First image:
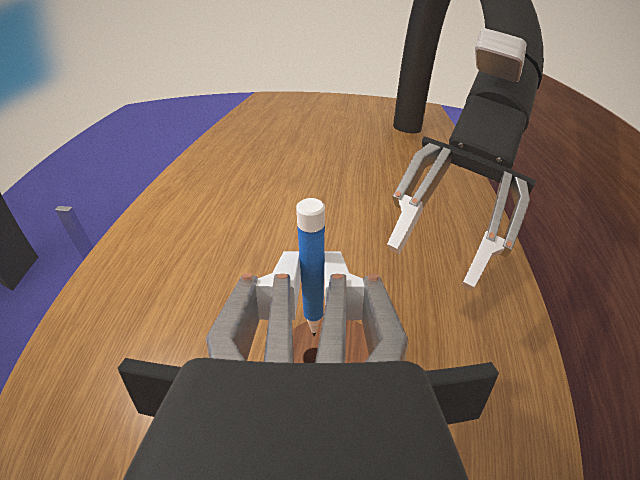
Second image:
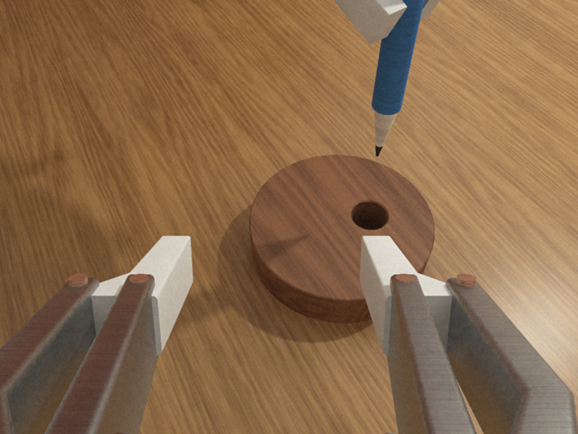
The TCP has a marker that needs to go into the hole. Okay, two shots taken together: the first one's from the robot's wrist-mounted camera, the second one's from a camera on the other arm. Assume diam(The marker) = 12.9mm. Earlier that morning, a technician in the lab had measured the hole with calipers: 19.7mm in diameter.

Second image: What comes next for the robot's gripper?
It's lined up and straight, so guide it straight in.
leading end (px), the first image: (314, 335)
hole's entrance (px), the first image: (315, 357)
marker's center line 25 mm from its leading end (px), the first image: (313, 317)
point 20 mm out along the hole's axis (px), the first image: (314, 346)
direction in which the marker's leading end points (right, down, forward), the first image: [0.00, 0.74, 0.68]
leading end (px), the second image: (377, 155)
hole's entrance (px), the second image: (369, 214)
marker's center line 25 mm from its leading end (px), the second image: (384, 114)
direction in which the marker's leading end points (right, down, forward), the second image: [0.00, 0.63, 0.78]
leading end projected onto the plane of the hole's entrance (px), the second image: (366, 211)
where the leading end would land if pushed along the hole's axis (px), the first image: (314, 360)
